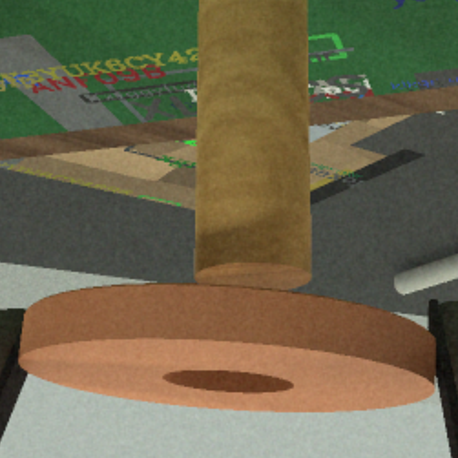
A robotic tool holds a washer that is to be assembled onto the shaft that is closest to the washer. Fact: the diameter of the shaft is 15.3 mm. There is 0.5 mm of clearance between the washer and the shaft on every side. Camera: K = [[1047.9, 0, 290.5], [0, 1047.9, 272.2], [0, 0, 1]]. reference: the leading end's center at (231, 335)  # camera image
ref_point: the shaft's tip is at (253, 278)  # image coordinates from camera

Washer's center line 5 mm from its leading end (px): (229, 374)
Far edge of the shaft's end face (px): (252, 292)
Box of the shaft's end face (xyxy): [194, 262, 311, 292]
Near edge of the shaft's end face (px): (253, 262)
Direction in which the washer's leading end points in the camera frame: [0.06, -0.96, 0.26]
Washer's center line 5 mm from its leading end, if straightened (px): (231, 374)
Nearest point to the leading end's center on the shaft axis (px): (253, 339)
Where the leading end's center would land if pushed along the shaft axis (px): (232, 272)

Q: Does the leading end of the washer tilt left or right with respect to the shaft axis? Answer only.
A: Right

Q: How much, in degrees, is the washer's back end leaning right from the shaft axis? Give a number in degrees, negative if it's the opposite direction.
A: -4

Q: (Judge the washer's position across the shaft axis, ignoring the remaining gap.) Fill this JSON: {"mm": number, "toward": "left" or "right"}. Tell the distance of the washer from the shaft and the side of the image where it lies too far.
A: {"mm": 3, "toward": "left"}

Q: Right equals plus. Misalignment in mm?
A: -3 mm
